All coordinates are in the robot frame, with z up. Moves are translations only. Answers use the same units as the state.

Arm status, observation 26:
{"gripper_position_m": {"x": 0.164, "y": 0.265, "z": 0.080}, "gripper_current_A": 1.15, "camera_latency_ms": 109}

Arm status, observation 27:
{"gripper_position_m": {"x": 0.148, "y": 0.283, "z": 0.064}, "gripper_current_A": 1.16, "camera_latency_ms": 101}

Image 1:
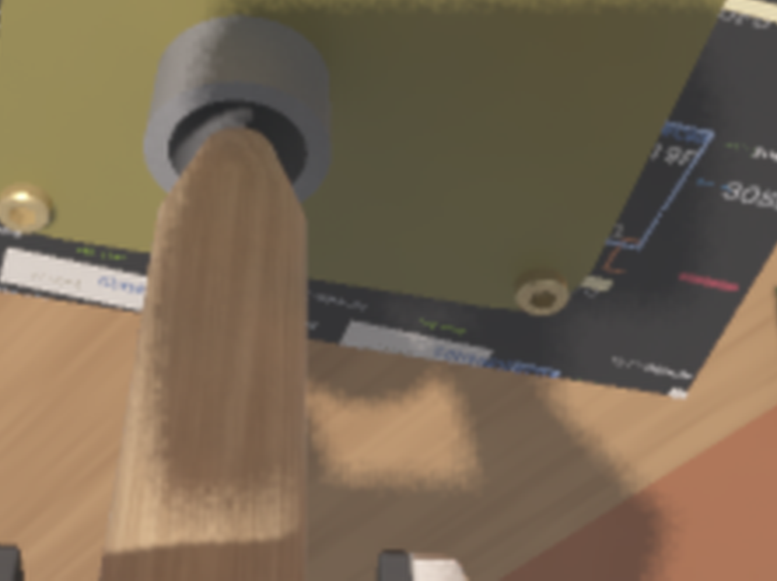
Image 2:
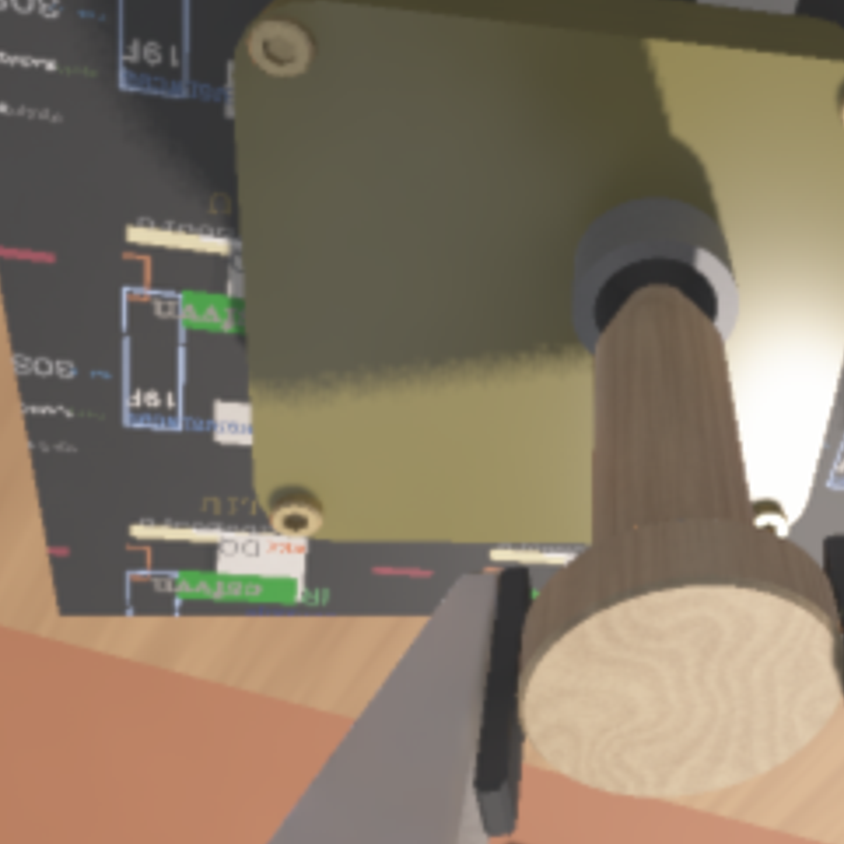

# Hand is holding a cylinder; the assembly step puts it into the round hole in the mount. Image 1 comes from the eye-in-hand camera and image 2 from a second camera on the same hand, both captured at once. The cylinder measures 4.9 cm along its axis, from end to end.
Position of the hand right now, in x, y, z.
{"x": 0.148, "y": 0.283, "z": 0.064}

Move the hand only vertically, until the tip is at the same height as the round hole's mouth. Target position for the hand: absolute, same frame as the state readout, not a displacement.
{"x": 0.148, "y": 0.283, "z": 0.064}

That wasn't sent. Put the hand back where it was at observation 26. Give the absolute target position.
{"x": 0.164, "y": 0.265, "z": 0.080}

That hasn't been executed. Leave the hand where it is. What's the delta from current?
{"x": 0.000, "y": 0.000, "z": 0.000}
